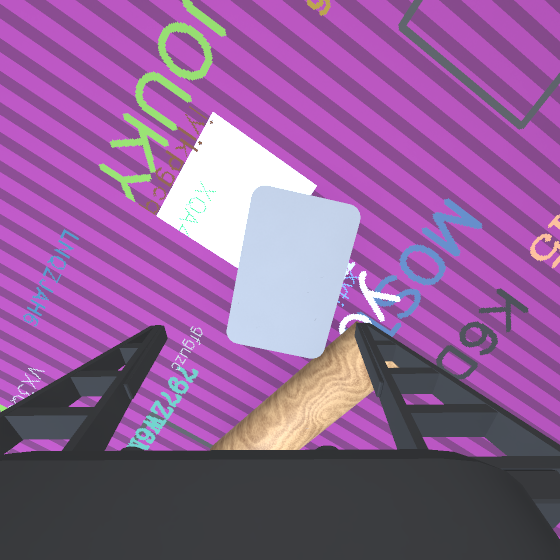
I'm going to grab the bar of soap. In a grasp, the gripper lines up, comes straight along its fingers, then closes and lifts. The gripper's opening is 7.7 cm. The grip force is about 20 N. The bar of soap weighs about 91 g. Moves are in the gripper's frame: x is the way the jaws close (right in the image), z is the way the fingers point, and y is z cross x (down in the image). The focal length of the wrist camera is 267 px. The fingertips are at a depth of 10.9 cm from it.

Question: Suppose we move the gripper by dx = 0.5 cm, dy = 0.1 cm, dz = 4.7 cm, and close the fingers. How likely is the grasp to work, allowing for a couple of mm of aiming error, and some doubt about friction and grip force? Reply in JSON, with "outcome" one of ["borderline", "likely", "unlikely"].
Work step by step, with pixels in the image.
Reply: Open fingertips: (207, 280) and (343, 278)
Their height above the table: 1.3 cm
Way in: clear.
The fingers overlap it by 1.3 cm from their tips.
Width at the pads: 5.7 cm
Once gripped, the pads press on it about 15° from head-on.
Weight: about 91 g
Center of mass: (289, 273)
The pads can hold that.
Answer: {"outcome": "likely"}
